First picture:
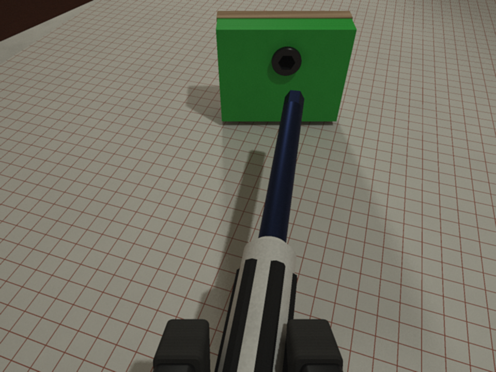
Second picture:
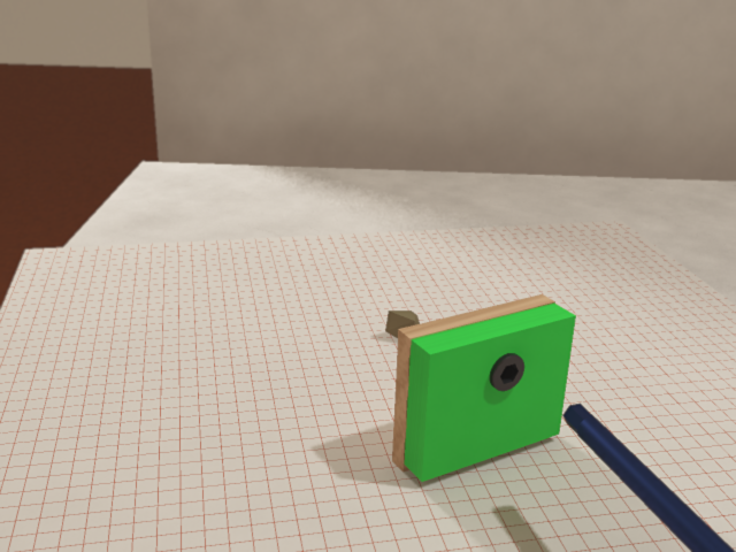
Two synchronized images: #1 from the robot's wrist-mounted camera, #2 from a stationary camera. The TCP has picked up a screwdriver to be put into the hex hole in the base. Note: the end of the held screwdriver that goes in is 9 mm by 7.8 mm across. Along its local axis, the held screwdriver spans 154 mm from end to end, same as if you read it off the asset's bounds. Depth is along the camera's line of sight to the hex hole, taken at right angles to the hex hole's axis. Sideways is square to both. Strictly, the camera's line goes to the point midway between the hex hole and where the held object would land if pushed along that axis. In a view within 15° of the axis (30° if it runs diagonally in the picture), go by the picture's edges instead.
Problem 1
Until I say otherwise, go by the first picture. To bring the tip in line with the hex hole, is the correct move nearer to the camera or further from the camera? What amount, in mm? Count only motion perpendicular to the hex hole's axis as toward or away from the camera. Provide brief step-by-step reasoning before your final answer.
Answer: The first picture: tip at (294, 97), hex hole at (286, 62)
The second picture: tip at (572, 412), hex hole at (509, 373)
Let g be the gap along the axis, d the offset away from the first picture's camera, and s the offset to the right in the first picture
s ≈ 1.4 mm
In the first picture it looks 15.4 mm out along the axis: 0.49 g + 0.87 d - 0.01 s = 15.4
In the second picture it looks 25.7 mm out along the axis: 0.76 g + 0.52 d + 0.39 s = 25.7
Solving: g = 34.1 mm, d = -1.5 mm
Answer: further, 1.5 mm
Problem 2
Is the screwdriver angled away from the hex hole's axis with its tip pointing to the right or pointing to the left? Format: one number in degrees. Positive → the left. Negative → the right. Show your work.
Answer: Tip at (294, 97)
50 mm back along its center line: (282, 174)
If it were straight, that would be at (306, 175)
The difference has a component of 23.7 px to the left
At about 2.75 px/mm, that's 23.7 / 2.75 = 8.6 mm
Its rear end leans asin(8.6 / 50) = 10° that way, so its tip points to the right
Answer: -10
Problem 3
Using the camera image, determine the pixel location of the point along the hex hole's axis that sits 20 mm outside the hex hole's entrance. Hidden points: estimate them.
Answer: (289, 83)
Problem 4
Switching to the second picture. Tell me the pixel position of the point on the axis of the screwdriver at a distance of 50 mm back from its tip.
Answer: (661, 500)
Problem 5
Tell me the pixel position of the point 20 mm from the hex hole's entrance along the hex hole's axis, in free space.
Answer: (543, 398)
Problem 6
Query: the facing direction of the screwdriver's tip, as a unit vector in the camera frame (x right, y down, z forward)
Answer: [-0.34, -0.40, 0.85]
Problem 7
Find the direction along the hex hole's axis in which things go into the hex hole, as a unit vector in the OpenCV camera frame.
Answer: [-0.50, -0.37, 0.79]
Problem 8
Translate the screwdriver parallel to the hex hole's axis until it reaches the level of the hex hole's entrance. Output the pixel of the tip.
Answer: (512, 369)
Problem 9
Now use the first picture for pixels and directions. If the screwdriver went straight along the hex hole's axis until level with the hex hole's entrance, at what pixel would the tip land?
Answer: (289, 59)
